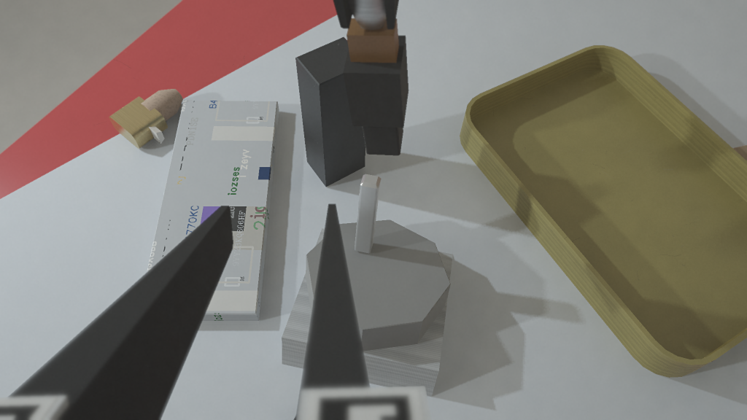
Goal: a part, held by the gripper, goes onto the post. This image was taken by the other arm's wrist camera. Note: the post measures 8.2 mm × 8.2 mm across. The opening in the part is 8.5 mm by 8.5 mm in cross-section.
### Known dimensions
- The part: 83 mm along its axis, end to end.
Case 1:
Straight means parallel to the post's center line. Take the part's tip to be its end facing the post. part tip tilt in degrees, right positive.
9
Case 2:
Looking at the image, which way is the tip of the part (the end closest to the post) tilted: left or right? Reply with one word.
right
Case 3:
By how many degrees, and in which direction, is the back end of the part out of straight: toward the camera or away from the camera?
14°, toward the camera
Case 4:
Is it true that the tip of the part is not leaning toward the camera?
Yes
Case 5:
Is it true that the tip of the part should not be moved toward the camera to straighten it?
No
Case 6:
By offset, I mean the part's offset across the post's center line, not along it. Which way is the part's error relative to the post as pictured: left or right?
Right
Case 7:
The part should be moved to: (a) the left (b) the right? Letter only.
a
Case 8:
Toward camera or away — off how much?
2.3 mm away from the camera.
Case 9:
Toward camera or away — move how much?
2.3 mm toward the camera.
